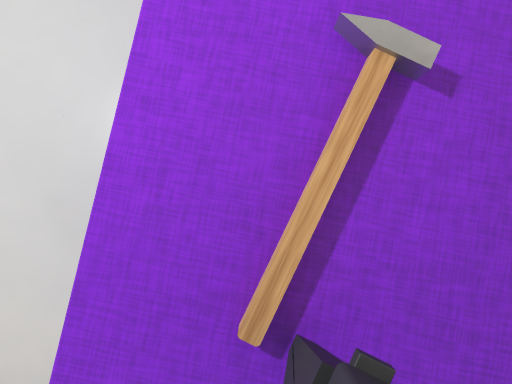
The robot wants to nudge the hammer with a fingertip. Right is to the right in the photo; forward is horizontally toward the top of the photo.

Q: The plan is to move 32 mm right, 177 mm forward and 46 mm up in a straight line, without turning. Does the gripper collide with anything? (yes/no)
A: no
